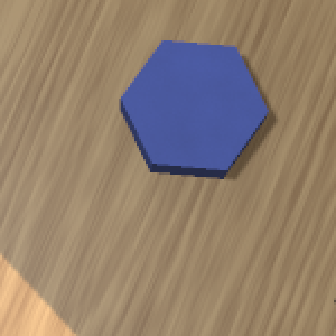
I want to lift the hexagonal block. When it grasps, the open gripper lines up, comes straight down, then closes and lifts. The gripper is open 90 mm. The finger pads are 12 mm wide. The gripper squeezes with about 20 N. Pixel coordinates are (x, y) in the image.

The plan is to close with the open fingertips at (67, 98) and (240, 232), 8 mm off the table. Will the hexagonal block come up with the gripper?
No
